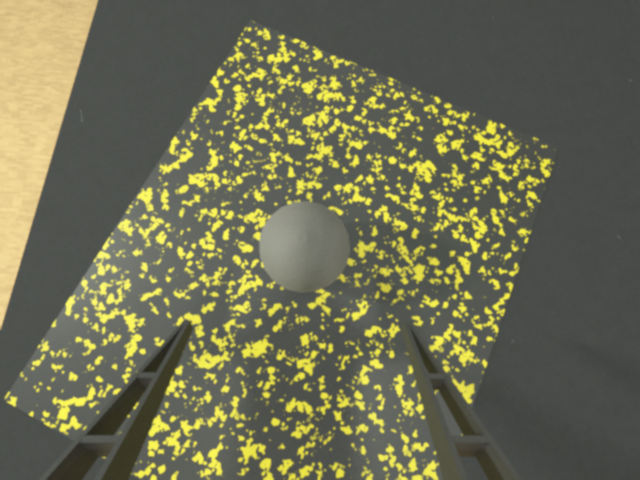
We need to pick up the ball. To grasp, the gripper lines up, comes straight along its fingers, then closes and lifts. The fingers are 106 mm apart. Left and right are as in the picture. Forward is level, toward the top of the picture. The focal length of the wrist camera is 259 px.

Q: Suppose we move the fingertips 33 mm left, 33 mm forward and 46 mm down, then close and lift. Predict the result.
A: A finger hits the ball on the way in.
